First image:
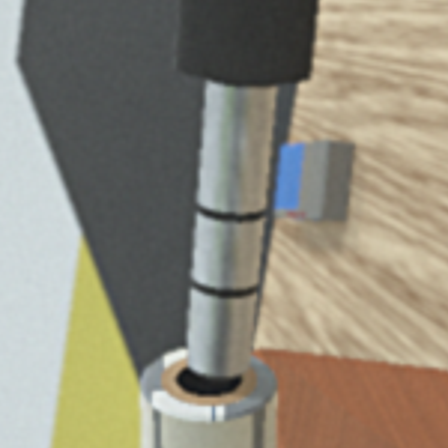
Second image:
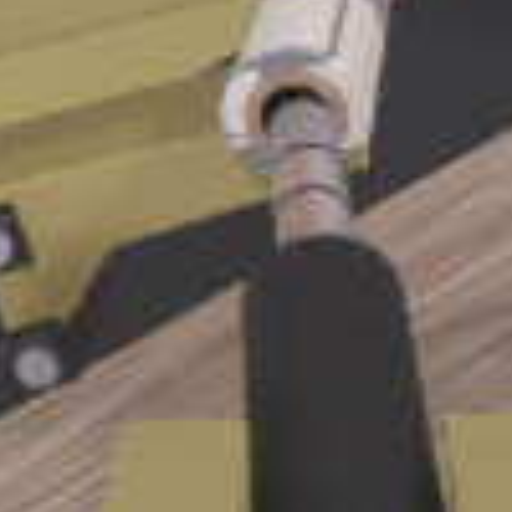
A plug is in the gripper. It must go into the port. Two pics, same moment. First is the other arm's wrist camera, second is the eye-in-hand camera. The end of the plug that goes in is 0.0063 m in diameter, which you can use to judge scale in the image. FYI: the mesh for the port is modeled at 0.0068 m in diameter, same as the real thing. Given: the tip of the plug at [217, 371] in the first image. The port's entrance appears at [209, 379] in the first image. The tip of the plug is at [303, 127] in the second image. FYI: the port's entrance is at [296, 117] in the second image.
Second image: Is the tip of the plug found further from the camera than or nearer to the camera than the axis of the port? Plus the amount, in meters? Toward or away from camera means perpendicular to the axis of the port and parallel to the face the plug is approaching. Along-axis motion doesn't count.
0.0005 m further
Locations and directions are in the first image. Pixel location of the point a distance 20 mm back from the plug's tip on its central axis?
[233, 178]
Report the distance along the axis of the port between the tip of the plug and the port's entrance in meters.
0.0006 m
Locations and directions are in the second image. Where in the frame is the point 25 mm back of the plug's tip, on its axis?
[319, 271]
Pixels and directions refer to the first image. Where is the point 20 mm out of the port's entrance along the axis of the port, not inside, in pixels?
[209, 194]
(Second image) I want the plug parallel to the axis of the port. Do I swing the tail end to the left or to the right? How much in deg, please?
9 degrees left
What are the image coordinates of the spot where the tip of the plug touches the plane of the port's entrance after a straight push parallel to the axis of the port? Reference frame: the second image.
[304, 124]
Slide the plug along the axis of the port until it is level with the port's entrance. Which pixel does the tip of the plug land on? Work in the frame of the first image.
[217, 376]
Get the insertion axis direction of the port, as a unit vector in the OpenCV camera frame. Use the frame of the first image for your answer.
[0.00, 0.90, 0.44]
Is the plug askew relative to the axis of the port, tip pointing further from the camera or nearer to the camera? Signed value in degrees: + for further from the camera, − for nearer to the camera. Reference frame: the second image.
0
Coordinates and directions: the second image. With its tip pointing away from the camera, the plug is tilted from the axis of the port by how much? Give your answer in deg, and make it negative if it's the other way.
0
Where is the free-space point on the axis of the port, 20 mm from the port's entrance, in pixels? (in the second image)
[271, 220]
